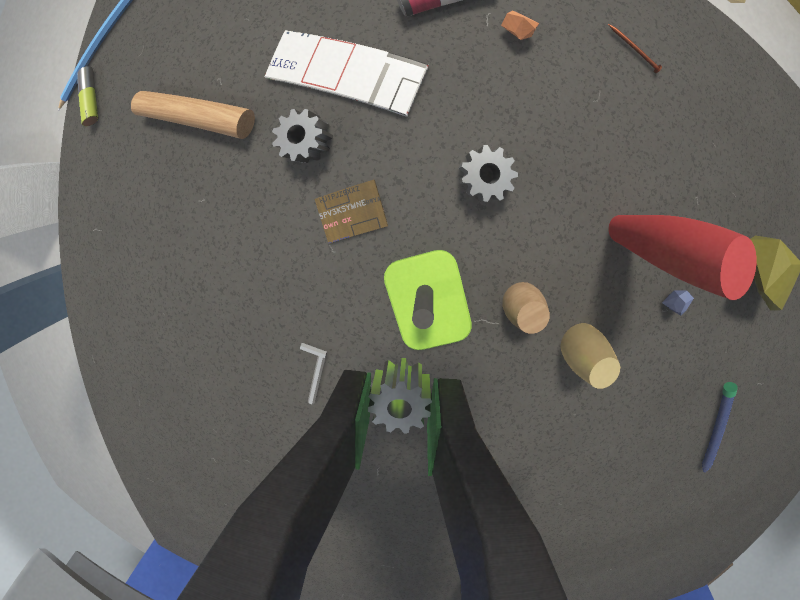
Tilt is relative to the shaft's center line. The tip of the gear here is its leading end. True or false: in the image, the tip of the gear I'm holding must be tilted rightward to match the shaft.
True
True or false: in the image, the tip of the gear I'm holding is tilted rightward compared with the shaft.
False
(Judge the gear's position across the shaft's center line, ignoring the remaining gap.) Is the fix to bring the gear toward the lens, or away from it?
Toward the lens, 28 mm.
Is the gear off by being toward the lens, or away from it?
Away from the lens, 28 mm.
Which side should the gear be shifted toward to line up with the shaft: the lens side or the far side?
the lens side
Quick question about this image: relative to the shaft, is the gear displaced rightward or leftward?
It's displaced leftward.
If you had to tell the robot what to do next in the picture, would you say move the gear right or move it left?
I'd say move it right.
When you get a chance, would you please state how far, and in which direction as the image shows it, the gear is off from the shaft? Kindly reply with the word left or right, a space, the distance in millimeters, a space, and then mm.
left 5 mm
